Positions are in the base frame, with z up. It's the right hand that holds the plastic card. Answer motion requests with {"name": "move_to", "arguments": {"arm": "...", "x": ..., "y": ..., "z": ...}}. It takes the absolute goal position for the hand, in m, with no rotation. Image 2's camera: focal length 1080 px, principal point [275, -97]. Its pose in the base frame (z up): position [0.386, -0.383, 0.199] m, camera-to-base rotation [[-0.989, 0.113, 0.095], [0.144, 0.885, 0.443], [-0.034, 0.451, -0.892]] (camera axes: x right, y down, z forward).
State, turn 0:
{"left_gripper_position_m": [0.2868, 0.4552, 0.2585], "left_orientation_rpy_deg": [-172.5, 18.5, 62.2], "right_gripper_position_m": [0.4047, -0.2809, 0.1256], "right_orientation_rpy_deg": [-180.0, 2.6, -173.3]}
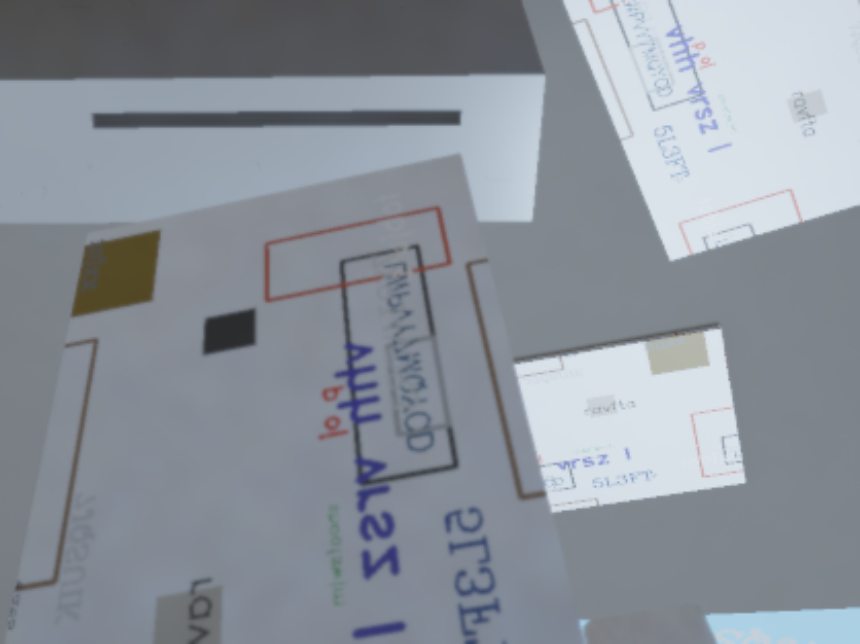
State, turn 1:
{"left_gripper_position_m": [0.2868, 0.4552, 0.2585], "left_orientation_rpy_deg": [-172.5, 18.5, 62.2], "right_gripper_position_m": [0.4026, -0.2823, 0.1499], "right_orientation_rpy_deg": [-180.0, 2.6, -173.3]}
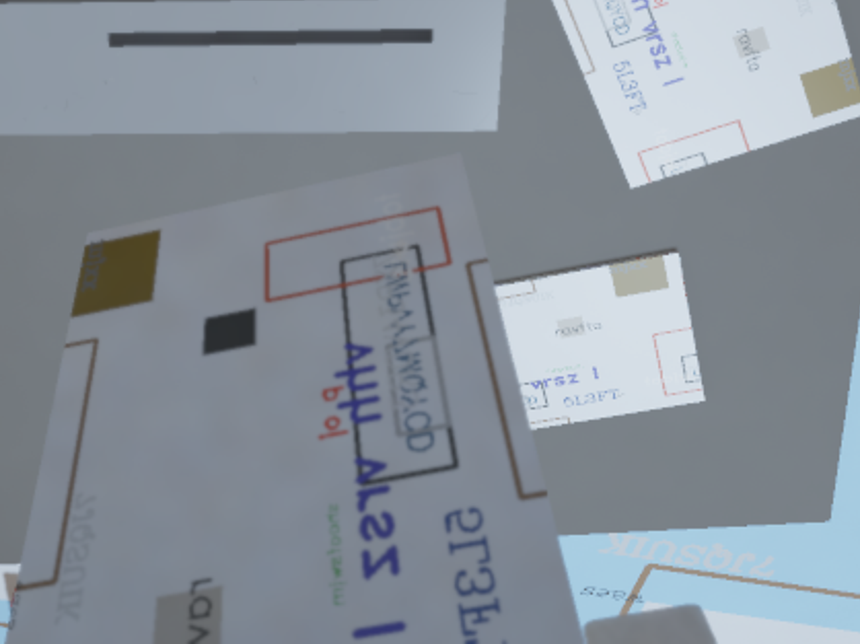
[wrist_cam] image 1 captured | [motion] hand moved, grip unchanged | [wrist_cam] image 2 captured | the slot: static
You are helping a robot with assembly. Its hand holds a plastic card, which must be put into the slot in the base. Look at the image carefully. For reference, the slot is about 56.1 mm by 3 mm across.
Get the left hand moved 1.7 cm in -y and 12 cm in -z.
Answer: {"name": "move_to", "arguments": {"arm": "left", "x": 0.2868, "y": 0.4382, "z": 0.1385}}
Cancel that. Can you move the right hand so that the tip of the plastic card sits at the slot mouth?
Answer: {"name": "move_to", "arguments": {"arm": "right", "x": 0.4044, "y": -0.2825, "z": 0.1108}}
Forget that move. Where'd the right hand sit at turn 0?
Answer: [0.4047, -0.2809, 0.1256]
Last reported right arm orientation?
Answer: [-180.0, 2.6, -173.3]
